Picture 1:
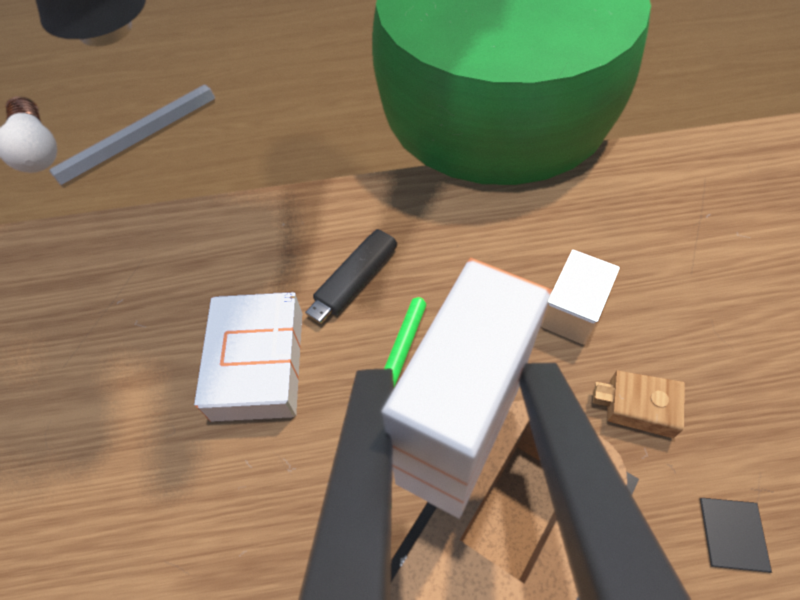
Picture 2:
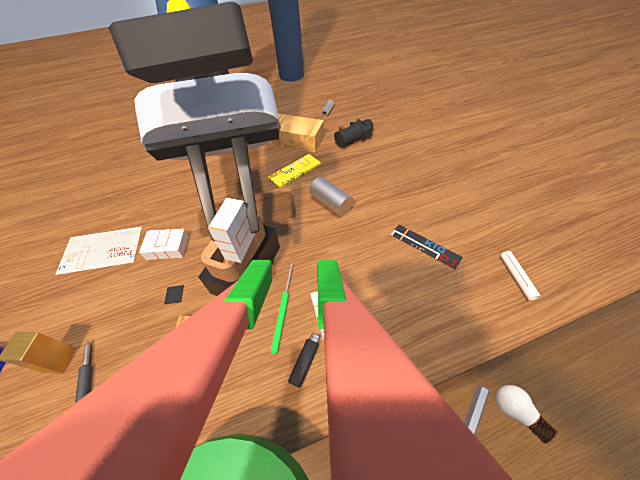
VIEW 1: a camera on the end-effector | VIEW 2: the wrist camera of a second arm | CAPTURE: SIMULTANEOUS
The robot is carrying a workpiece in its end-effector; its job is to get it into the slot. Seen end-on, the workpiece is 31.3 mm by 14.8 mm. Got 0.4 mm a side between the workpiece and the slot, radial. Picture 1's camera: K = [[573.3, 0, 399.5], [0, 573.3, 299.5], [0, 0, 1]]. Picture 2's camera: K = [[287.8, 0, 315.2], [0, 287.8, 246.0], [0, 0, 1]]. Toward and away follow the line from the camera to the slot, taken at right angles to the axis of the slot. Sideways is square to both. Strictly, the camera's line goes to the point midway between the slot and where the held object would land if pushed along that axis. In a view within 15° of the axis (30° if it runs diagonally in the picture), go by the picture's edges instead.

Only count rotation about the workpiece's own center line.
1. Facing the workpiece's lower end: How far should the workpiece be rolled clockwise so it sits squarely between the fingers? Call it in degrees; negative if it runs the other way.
+29
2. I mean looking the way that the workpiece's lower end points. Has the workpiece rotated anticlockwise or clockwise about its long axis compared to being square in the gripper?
clockwise
